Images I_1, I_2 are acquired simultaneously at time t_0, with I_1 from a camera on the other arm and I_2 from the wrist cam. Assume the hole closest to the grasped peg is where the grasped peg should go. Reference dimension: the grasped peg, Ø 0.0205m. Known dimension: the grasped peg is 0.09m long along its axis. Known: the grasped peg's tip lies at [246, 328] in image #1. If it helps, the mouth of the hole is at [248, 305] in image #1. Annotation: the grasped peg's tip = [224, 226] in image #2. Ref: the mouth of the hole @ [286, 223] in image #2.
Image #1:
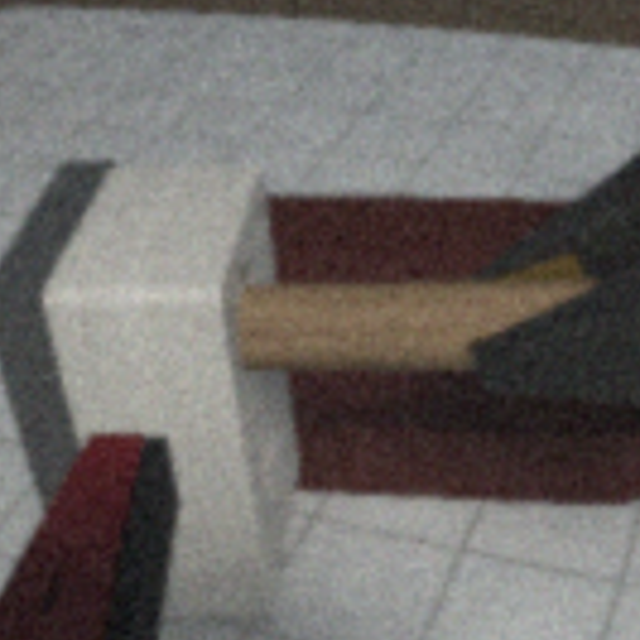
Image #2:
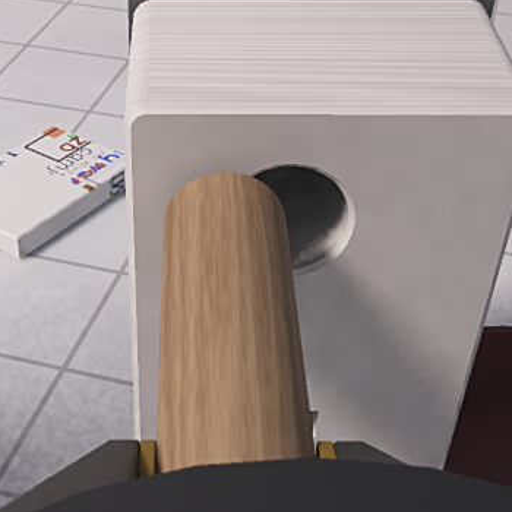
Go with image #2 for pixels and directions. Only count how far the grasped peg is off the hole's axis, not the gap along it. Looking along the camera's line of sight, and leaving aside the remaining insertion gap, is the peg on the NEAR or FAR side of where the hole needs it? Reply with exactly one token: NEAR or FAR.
NEAR

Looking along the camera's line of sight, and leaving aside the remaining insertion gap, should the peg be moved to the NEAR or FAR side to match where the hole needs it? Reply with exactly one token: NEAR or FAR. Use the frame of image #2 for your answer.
FAR
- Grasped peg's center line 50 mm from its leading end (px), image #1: [457, 325]
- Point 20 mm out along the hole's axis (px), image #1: [328, 303]
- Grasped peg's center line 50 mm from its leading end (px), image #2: [234, 441]
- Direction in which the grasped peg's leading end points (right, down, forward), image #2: [0.02, -0.70, 0.71]
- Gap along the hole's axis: 1.3 mm
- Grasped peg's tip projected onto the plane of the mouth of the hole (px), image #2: [224, 221]
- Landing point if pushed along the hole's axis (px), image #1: [241, 328]

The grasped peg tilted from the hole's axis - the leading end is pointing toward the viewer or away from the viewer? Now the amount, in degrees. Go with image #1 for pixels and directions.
0.0 deg
